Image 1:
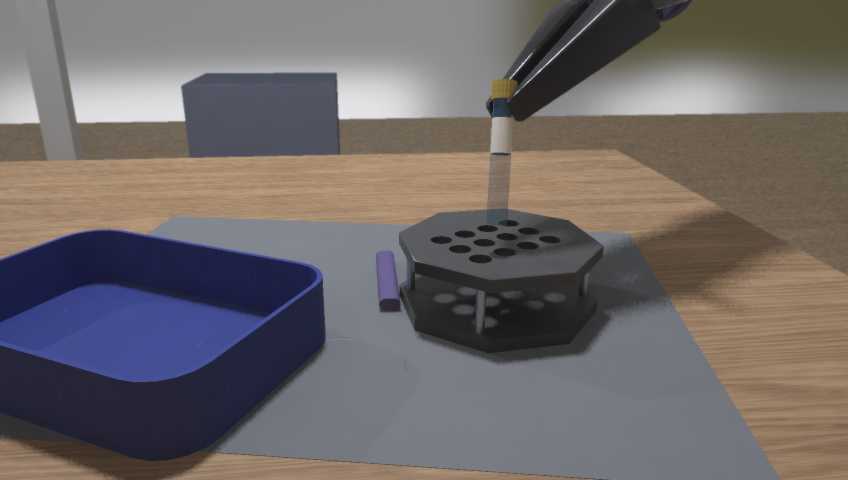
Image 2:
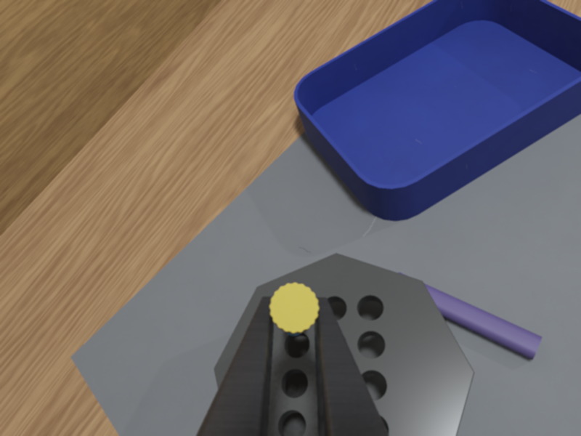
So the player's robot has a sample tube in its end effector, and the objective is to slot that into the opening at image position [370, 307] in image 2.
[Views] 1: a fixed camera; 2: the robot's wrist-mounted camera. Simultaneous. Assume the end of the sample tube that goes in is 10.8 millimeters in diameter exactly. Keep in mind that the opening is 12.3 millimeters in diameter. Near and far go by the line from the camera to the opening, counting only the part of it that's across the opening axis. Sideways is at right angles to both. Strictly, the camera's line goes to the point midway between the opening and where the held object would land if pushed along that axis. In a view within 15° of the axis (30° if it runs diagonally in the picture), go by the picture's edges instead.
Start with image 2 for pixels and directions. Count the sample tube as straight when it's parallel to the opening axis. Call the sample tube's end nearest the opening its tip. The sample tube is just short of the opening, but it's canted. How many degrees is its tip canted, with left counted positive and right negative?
+6.4°

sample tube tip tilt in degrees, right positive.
-6.4

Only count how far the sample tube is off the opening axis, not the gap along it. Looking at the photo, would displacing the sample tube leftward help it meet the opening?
No

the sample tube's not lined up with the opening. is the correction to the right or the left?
to the right

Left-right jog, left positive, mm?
-33.8 mm

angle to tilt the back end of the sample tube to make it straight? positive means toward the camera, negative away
-20.0°

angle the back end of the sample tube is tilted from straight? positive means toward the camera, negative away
+20.0°

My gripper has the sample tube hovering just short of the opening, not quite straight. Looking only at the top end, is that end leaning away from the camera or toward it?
Toward the camera.
